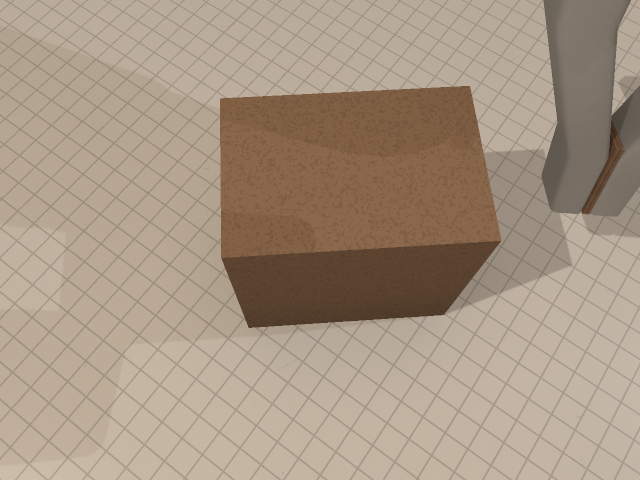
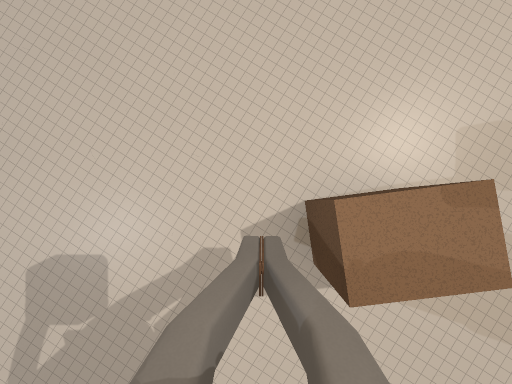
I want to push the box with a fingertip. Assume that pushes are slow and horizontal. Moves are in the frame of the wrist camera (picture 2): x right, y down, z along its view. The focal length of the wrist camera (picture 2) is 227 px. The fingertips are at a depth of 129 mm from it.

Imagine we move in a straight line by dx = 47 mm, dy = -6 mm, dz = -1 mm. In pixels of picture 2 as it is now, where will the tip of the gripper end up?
(346, 240)

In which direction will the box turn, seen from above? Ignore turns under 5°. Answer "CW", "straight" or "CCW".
straight
